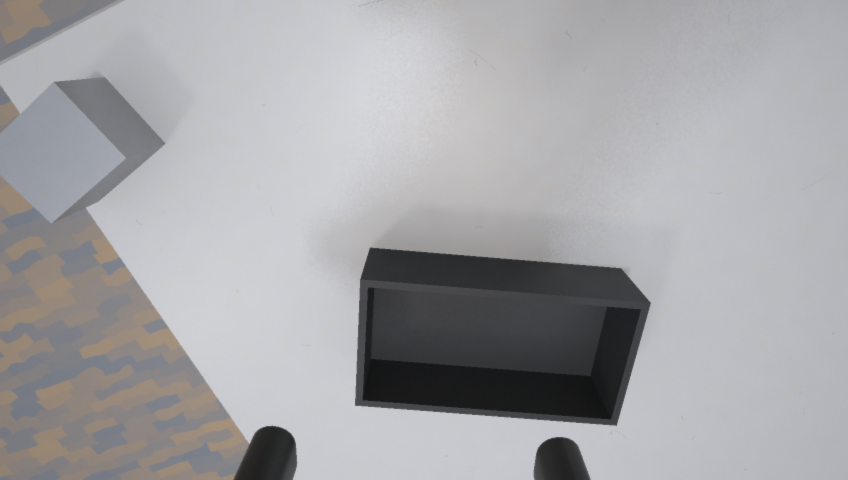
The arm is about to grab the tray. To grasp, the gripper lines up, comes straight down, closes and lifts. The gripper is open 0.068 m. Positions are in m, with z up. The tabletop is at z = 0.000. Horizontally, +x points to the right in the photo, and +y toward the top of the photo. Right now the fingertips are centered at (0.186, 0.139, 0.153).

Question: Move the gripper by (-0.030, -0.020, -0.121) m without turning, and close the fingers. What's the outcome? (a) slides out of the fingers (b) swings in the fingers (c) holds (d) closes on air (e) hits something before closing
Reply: c
